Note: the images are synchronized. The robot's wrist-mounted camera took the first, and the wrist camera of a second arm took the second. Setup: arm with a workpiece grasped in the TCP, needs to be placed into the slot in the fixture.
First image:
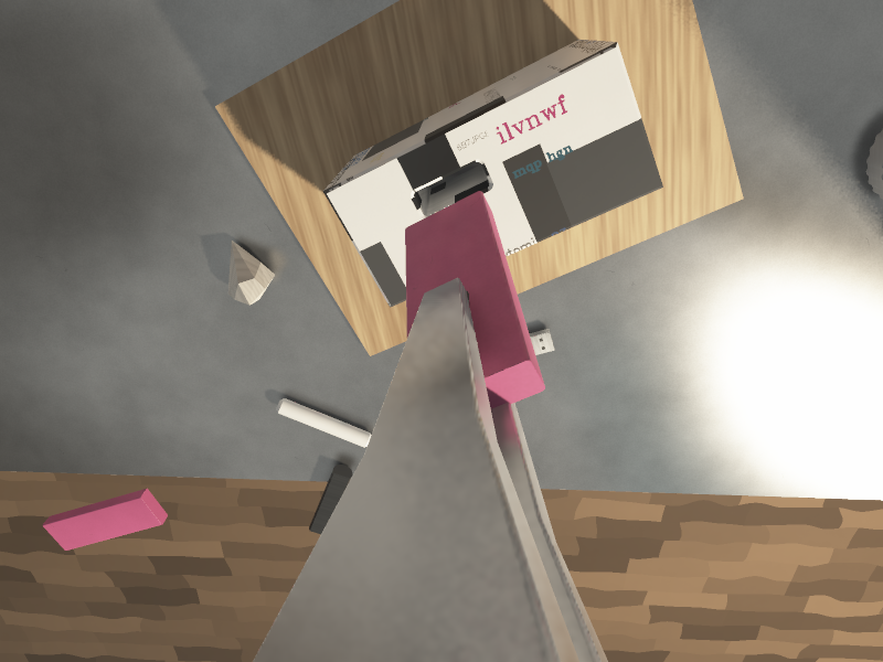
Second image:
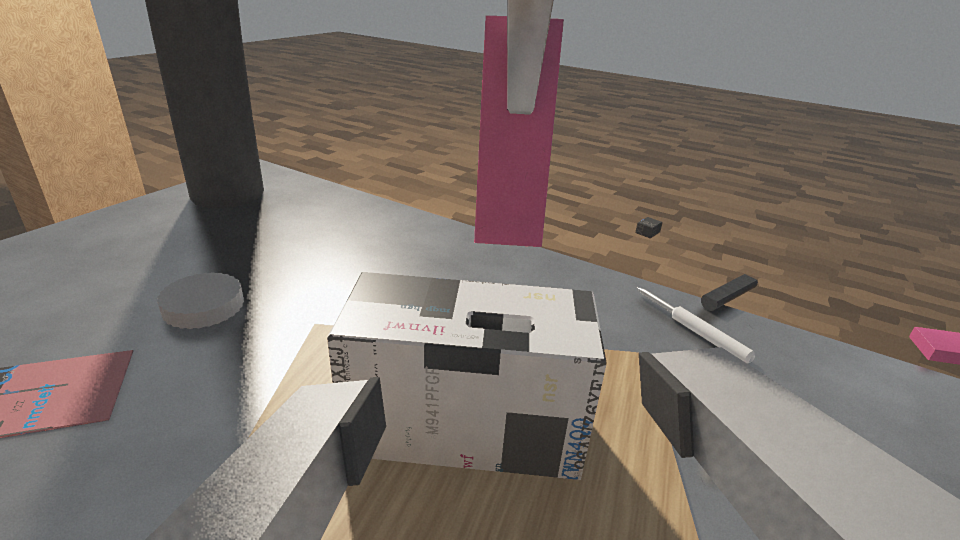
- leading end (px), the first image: (448, 221)
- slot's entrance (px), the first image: (451, 190)
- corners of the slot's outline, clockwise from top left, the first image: (412, 194), (479, 161), (491, 186), (424, 218)
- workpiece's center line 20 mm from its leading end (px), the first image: (453, 253)
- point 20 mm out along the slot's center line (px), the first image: (450, 205)
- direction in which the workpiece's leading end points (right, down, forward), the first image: [-0.06, -0.59, 0.80]
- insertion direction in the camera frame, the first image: [0.03, -0.46, 0.89]
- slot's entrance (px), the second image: (500, 321)
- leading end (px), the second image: (507, 241)
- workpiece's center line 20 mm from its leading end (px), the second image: (511, 190)
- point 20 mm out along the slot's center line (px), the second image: (503, 281)
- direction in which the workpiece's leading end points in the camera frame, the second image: [-0.05, 0.93, 0.35]
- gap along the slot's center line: 38.0 mm
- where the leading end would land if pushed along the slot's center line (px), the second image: (500, 321)
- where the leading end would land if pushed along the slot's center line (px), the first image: (450, 190)

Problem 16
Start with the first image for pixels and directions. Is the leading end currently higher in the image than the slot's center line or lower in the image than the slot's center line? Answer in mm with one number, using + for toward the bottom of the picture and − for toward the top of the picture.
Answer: 0.1

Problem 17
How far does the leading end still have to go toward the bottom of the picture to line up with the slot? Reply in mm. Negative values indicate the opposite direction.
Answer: -0.1

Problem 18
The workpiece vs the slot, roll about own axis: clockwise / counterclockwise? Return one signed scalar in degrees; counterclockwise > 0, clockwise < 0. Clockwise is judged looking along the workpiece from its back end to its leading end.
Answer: 1.3

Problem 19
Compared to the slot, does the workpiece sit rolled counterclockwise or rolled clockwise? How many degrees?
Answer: 1.3° counterclockwise

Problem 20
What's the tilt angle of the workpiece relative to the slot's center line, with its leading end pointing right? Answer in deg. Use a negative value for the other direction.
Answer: -5.2

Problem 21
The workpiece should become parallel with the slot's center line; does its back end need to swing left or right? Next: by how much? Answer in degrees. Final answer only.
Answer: 5.2° left

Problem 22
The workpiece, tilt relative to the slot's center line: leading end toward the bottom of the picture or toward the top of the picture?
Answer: up

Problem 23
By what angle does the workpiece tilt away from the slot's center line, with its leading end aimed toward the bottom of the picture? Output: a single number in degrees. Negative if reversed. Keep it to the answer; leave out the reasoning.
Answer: -9.0
